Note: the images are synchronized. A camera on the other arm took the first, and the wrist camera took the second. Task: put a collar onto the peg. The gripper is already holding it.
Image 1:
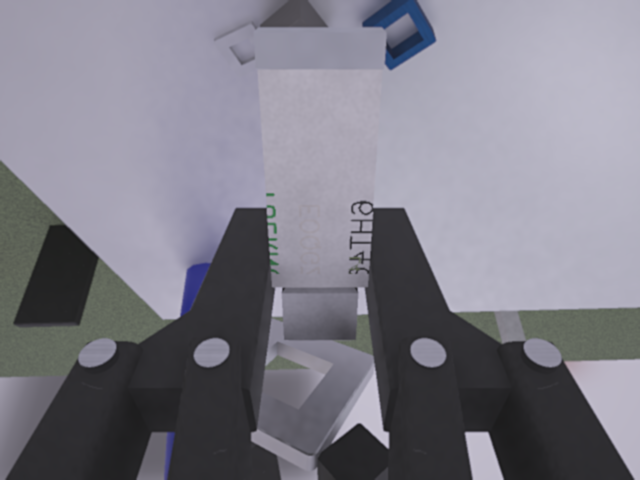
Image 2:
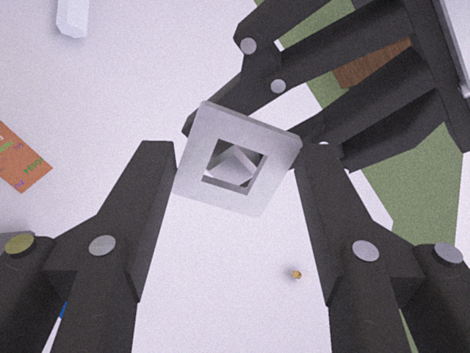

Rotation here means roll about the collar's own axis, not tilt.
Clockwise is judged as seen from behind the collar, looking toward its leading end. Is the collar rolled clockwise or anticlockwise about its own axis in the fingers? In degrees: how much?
clockwise, 21°
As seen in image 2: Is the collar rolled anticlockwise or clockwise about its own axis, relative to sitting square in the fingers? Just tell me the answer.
clockwise
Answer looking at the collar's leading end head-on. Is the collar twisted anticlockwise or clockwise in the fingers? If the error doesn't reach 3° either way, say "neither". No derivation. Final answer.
anticlockwise
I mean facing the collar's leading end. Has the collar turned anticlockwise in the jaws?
yes
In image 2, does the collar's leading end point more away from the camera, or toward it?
away
